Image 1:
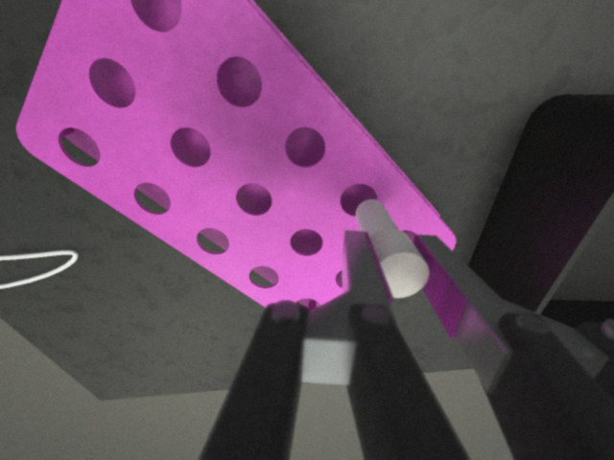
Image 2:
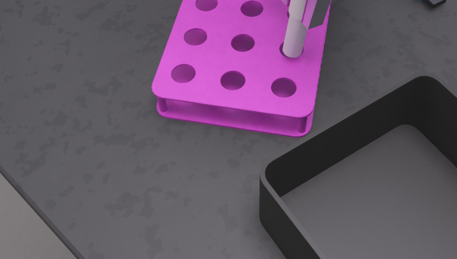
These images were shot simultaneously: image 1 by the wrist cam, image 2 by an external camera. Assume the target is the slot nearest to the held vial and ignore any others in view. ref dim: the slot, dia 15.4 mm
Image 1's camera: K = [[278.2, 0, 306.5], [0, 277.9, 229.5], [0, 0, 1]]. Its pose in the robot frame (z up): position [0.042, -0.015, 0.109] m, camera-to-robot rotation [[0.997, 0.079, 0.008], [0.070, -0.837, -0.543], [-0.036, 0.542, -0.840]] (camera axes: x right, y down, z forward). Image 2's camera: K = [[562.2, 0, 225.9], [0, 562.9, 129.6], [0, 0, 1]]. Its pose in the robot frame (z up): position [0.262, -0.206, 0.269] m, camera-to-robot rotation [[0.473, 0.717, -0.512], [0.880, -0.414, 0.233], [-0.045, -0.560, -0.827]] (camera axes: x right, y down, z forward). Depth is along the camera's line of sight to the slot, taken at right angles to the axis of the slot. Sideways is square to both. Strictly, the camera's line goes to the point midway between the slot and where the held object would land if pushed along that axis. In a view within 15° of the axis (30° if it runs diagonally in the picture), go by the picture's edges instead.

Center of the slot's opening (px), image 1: (358, 200)
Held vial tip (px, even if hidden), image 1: (370, 212)
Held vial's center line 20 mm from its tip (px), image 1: (380, 233)
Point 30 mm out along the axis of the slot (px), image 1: (369, 242)
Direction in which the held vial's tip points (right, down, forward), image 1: [0.03, -0.43, 0.90]
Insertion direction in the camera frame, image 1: [0.04, -0.54, 0.84]
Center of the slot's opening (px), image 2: (291, 49)
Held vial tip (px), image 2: (291, 51)
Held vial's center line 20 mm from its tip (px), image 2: (297, 27)
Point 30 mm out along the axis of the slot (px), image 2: (294, 14)
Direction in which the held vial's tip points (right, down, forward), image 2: [-0.07, 0.61, 0.79]
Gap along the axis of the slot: 4 mm
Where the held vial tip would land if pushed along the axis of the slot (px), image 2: (291, 55)
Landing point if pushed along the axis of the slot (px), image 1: (368, 207)
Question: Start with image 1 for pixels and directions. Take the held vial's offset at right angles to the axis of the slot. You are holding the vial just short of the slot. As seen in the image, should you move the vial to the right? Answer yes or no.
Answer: No
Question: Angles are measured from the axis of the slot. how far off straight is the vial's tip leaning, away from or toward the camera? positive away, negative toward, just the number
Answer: +7°
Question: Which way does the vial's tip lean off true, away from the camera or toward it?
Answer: Away
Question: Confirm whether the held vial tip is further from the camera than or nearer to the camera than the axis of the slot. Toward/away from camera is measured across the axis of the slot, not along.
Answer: Further
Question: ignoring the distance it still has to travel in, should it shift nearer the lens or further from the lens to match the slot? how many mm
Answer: nearer the lens, 5 mm
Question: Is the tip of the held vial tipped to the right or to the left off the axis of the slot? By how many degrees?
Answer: 3° left
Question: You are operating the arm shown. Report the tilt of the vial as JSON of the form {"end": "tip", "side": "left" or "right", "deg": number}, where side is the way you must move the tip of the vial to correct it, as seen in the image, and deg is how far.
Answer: {"end": "tip", "side": "right", "deg": 3}
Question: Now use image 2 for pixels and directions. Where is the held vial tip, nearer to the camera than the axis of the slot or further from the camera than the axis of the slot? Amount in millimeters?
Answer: 6 mm nearer
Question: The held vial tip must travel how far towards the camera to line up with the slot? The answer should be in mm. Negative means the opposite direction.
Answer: -6
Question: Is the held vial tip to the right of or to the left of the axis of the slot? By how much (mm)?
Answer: 0 mm
